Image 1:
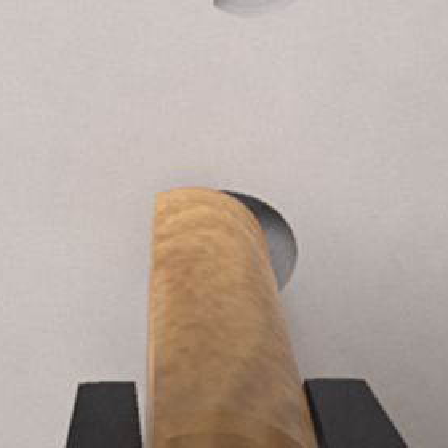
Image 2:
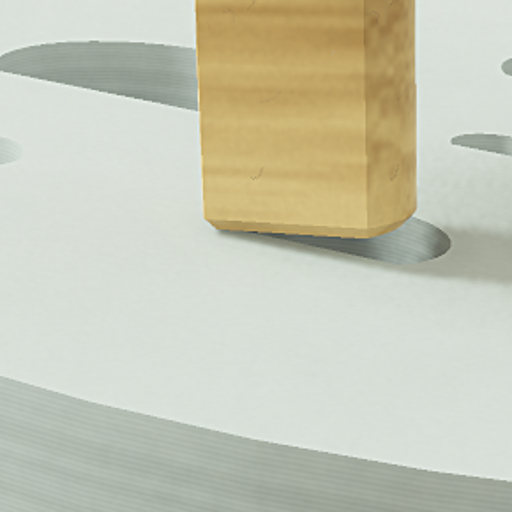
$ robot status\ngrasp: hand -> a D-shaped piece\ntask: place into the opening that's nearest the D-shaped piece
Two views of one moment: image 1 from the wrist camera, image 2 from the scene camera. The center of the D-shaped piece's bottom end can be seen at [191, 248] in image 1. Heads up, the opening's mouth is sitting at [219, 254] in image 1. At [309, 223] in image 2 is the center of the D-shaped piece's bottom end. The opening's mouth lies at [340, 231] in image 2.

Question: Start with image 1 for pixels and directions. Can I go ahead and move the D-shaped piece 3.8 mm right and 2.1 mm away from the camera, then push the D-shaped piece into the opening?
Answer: No. Tilt the D-shaped piece's back end 8 deg away from the camera, pivoting on its tip. Then make that move, and slide it straight in.
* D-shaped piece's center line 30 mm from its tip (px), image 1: [203, 390]
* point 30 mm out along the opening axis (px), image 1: [236, 426]
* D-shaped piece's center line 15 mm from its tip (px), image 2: [305, 61]
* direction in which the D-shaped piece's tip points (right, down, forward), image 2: [0.05, 0.93, 0.37]
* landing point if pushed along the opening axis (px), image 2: [308, 237]
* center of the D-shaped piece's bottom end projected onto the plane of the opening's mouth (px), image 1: [191, 242]
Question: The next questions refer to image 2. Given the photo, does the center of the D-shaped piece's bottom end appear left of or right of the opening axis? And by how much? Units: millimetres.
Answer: left, 3.0 mm
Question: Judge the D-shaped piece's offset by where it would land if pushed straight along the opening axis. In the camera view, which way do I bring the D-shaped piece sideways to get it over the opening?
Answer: To the right
